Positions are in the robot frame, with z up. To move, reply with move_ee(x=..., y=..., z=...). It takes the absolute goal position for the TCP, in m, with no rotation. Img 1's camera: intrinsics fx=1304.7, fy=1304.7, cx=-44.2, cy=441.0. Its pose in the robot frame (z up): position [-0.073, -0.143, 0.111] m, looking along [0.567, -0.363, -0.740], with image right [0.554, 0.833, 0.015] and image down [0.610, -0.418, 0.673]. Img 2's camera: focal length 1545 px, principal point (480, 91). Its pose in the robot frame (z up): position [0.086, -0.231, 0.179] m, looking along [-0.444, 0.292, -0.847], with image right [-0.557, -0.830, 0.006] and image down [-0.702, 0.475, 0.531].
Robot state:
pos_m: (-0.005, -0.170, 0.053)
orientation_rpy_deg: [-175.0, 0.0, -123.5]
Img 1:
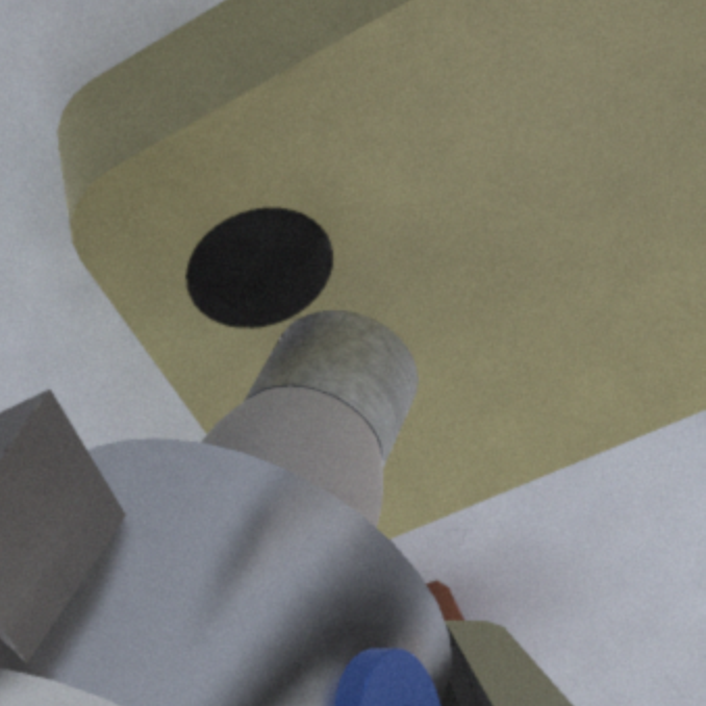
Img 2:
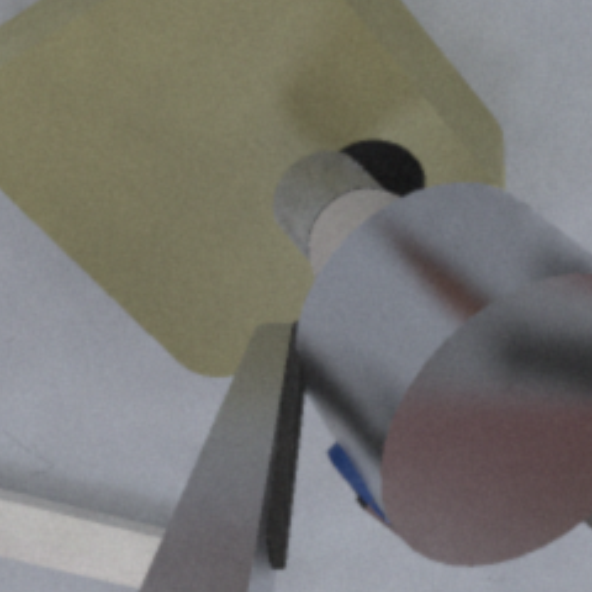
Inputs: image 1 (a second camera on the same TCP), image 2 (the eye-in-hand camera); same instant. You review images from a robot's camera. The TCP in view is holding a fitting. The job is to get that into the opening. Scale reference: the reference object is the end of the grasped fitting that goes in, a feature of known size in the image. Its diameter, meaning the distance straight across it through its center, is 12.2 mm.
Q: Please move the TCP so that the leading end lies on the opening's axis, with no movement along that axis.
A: move_ee(x=-0.012, y=-0.173, z=0.053)
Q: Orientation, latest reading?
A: [-175.0, 0.0, -123.5]
